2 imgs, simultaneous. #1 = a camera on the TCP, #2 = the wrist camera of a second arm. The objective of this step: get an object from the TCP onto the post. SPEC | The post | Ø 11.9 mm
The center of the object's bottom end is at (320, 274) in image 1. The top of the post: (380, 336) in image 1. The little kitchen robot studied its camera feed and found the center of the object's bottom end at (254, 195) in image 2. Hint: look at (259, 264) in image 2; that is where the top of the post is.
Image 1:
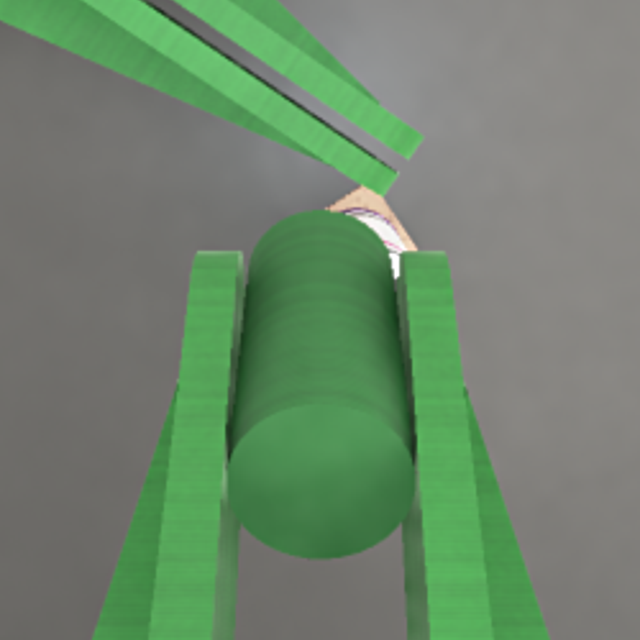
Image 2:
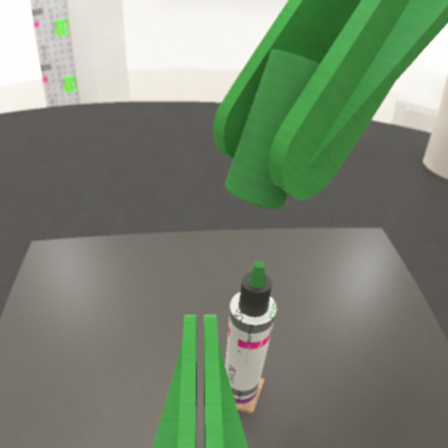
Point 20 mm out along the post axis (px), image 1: (389, 369)
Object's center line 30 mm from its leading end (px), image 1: (320, 448)
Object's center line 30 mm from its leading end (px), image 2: (297, 79)
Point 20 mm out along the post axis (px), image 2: (265, 215)
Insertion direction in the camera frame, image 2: [0.01, 0.71, 0.71]
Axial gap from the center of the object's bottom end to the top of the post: 35.7 mm
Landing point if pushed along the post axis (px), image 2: (243, 295)
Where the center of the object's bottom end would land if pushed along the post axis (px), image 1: (318, 235)

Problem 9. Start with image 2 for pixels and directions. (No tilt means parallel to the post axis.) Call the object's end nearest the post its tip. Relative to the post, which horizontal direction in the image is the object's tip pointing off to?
Left

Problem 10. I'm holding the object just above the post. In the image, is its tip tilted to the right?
No

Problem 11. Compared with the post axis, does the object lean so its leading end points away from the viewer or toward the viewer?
Toward

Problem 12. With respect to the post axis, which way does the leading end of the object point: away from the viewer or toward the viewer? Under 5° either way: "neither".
Toward

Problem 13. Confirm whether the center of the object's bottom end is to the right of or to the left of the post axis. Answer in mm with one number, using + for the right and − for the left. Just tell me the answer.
-3.7

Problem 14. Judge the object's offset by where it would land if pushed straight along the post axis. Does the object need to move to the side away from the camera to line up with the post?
Yes

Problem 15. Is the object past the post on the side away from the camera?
No
